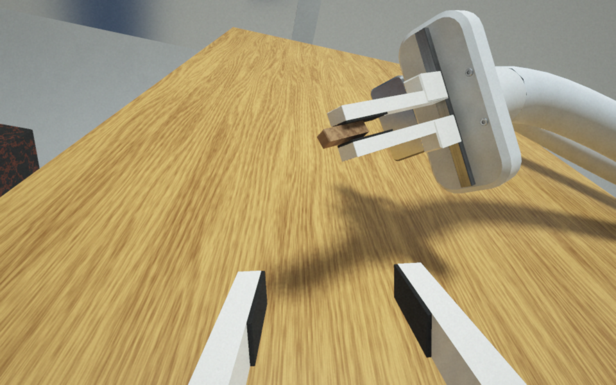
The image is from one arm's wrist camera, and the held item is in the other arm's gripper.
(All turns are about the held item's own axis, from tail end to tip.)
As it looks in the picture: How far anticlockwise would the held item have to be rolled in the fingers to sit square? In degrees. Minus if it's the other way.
-16

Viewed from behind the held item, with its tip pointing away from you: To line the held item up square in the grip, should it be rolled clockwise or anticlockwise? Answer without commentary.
anticlockwise

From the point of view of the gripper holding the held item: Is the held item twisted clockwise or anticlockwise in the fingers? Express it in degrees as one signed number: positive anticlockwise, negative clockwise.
-16

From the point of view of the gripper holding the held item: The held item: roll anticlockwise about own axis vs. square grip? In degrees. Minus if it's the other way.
-16
